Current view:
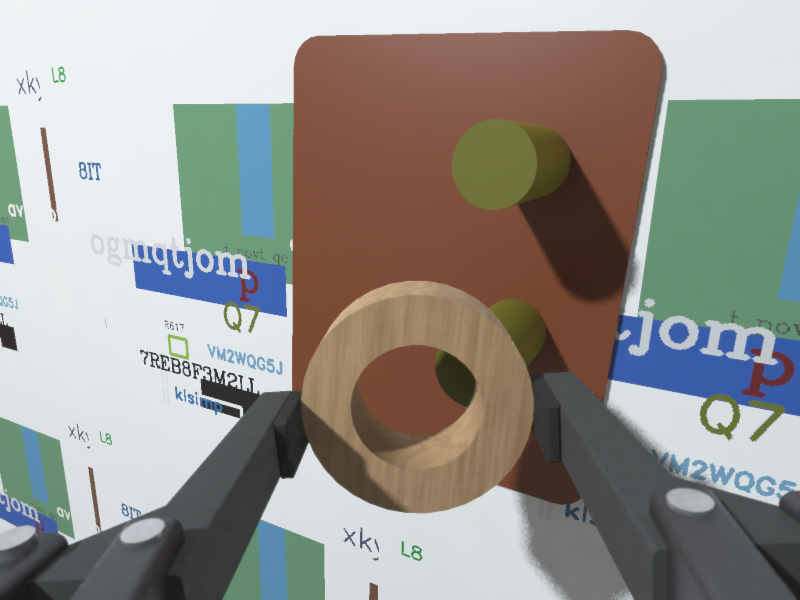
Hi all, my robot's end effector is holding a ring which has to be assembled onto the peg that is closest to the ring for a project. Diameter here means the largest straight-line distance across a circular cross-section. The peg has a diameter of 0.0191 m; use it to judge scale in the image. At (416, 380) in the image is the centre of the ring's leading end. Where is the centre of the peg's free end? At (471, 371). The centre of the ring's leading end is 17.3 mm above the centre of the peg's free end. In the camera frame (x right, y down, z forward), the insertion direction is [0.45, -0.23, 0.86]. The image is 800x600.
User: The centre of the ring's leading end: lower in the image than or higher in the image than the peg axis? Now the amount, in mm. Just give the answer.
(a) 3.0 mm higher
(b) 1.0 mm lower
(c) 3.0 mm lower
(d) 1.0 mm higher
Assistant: a

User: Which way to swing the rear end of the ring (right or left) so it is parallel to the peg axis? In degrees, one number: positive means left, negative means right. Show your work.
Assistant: Leading end at (416, 380)
10 mm back along its center line: (416, 398)
If it were straight, that would be at (395, 398)
The difference has a component of 19.3 px right
At about 4.57 px/mm, that's 19.3 / 4.57 = 4.2 mm
Its rear end leans asin(4.2 / 10) = 25° that way, so its leading end points left
Final answer: 25

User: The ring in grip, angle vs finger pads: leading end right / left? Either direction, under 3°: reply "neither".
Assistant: neither
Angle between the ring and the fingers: 0°
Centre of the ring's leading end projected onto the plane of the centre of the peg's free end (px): (447, 355)
